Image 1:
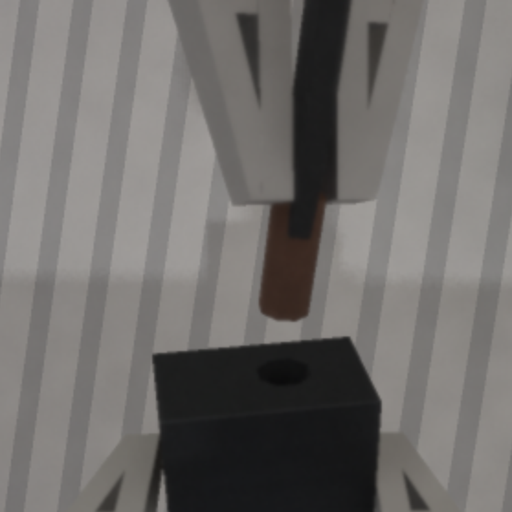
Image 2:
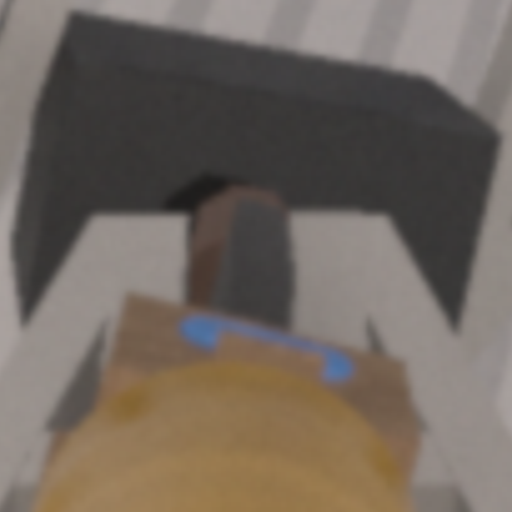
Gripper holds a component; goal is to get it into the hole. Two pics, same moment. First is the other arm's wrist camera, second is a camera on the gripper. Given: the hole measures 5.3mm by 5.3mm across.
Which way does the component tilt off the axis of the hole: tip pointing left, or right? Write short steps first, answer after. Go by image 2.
Tip at [244, 237]
30 mm back along its center line: [233, 408]
If it were straight, that would be at [354, 428]
The difference has a component of 120.1 px left
At about 29.65 px/mm, that's 120.1 / 29.65 = 4.1 mm
Its tail end leans asin(4.1 / 30) = 8° that way, so its tip points right
=> Right
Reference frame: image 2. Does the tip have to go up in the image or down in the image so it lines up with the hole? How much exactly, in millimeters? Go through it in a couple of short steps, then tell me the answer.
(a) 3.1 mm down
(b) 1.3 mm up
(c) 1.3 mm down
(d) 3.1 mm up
Tip at [244, 237], hole at [214, 230]
Gap along the axis ≈ 7.5 mm
Pushed straight in, it lands at [225, 204]
Its miss has a component of 25.8 px up in the image
Scale that way ≈ 20.44 px/mm
Offset = 25.8 / 20.44 = 1.3 mm
=> c
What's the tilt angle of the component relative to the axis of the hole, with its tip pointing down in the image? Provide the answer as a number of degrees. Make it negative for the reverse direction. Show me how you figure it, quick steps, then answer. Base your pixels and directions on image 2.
Tip at [244, 237]
30 mm back along its center line: [233, 408]
If it were straight, that would be at [354, 428]
The difference has a component of 21.0 px up in the image
At about 28.71 px/mm, that's 21.0 / 28.71 = 0.7 mm
Its tail end leans asin(0.7 / 30) = 1° that way, so its tip points down in the image
=> +1
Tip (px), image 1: [283, 310]
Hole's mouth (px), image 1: [284, 372]
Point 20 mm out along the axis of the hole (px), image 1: [282, 175]
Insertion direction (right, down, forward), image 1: [0.02, 0.83, 0.56]
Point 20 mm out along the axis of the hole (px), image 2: [269, 334]
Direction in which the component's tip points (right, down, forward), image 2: [0.04, -0.22, 0.98]
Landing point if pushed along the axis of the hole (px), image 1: [283, 378]
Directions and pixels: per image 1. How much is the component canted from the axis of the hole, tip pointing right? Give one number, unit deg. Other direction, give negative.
-8
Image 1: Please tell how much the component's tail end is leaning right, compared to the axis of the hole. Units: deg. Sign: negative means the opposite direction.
+8
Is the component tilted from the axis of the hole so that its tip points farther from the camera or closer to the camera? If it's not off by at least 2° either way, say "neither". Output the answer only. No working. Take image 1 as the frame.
neither
